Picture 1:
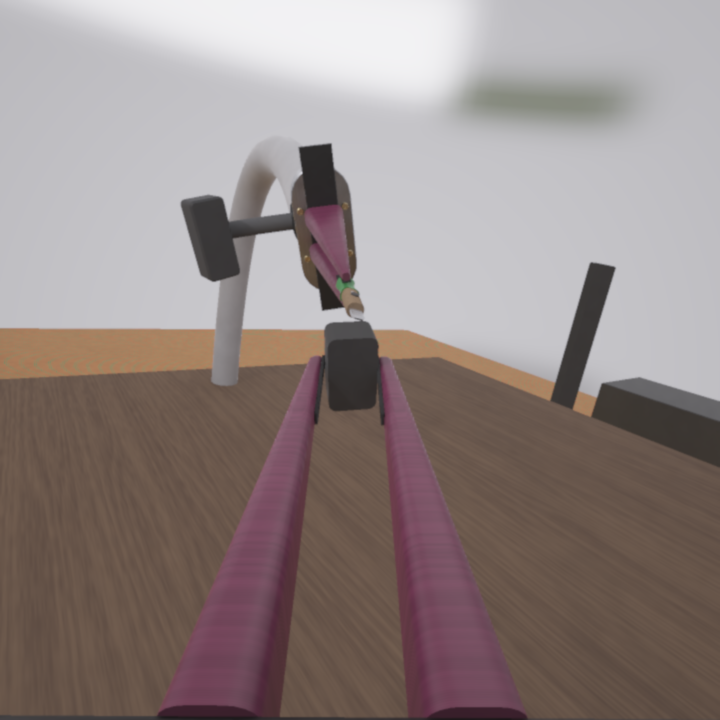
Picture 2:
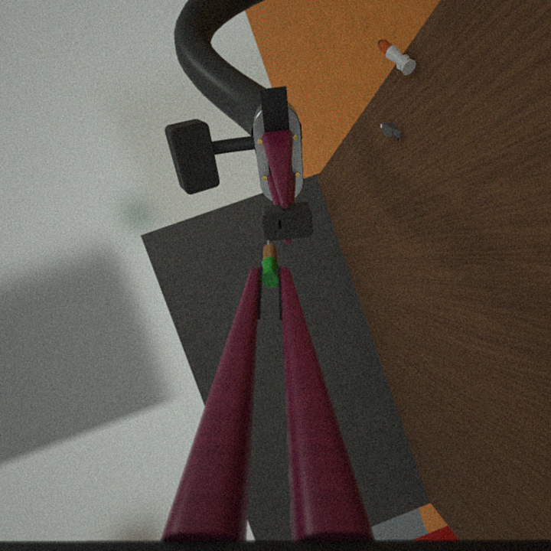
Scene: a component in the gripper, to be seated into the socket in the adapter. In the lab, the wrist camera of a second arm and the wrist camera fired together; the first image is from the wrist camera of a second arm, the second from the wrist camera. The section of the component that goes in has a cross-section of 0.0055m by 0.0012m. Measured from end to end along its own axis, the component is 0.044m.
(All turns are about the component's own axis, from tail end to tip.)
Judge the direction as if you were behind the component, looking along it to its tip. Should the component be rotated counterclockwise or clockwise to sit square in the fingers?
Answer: clockwise
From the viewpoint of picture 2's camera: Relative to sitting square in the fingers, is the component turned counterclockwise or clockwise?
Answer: counterclockwise
